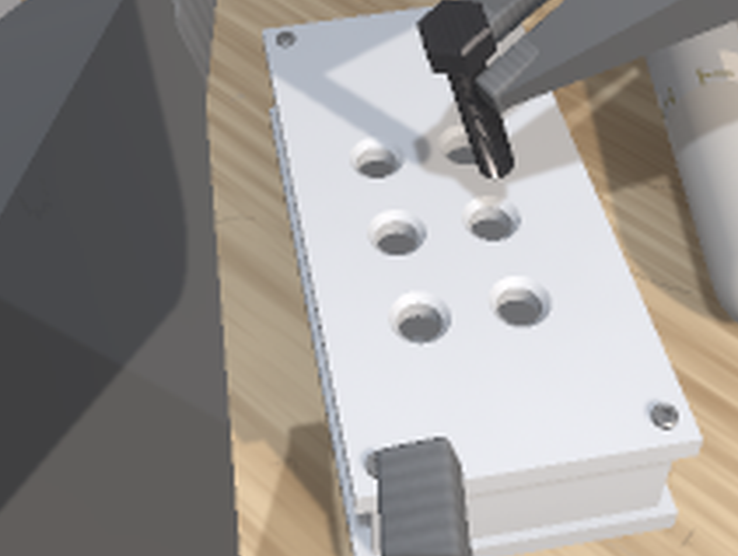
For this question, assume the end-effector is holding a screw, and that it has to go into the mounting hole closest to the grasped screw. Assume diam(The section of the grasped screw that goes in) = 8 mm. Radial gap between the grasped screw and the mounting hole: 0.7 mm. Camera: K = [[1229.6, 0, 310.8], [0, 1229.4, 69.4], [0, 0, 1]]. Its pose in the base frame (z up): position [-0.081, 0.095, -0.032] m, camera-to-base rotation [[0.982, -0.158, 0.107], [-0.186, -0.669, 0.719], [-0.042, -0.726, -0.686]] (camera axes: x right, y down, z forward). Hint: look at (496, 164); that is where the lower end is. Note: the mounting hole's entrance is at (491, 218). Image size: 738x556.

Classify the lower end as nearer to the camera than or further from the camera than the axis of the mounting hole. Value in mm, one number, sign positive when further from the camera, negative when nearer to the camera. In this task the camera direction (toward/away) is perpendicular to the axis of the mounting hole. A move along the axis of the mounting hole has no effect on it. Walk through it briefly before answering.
Lower end at (496, 164), mounting hole at (491, 218)
Gap along the axis ≈ 17.7 mm
Pushed straight in, it lands at (491, 217)
Its miss has a component of 0.3 px further from the camera
Scale that way ≈ 3.48 px/mm
Offset = 0.3 / 3.48 = 0.1 mm
Answer: 0.1

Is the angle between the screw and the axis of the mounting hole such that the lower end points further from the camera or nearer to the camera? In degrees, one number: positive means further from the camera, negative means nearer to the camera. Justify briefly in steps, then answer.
Lower end at (496, 164)
30 mm back along its center line: (470, 83)
If it were straight, that would be at (505, 60)
The difference has a component of 20.8 px nearer to the camera
At about 3.54 px/mm, that's 20.8 / 3.54 = 5.9 mm
Its top leans asin(5.9 / 30) = 11° that way, so its lower end points further from the camera
Answer: 11

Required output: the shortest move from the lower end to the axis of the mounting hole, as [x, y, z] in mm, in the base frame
[-0.1, -0.1, 0.0]

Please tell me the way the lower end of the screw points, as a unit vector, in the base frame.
[0.26, 0.11, -0.96]

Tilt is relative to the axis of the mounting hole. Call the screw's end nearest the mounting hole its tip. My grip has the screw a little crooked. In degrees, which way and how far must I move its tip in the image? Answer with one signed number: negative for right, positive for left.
12°

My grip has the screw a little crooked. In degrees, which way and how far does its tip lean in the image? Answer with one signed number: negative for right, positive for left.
-12°
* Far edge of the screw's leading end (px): (496, 148)
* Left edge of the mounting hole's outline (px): (469, 215)
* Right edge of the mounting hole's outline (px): (512, 220)
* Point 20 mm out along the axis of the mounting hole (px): (496, 157)
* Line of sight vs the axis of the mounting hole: 40°
